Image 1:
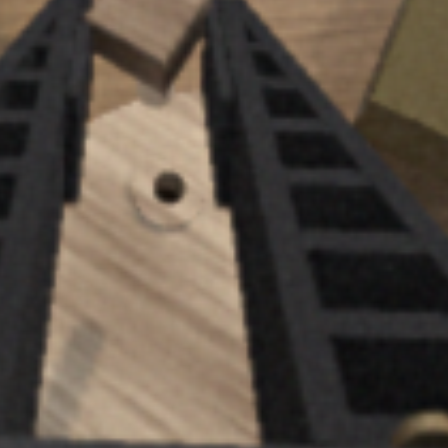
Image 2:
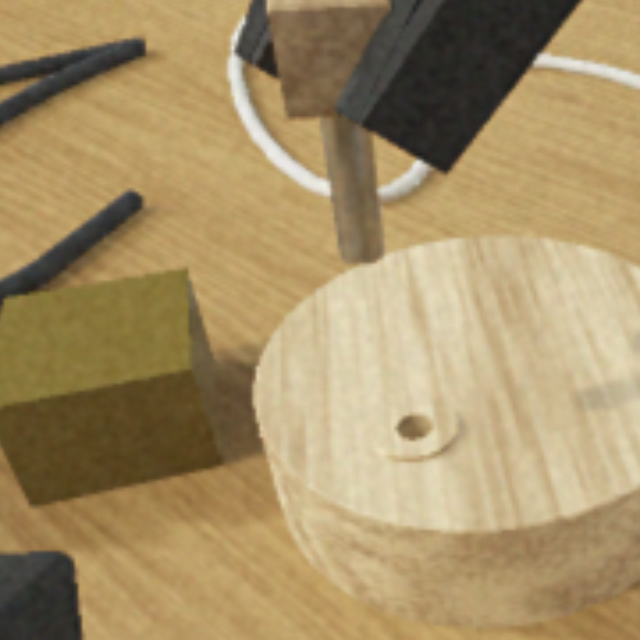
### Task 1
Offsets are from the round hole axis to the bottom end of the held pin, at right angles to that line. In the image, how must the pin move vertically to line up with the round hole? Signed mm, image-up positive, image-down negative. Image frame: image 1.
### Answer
-7.3 mm
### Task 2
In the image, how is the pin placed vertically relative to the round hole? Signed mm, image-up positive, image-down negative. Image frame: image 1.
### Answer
+7.3 mm
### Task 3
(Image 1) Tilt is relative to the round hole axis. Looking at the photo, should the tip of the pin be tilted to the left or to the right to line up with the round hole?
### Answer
To the left.
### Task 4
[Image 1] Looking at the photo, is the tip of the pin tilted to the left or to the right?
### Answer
To the right.
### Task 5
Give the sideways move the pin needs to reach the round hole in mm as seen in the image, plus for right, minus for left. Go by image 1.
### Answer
+3.9 mm
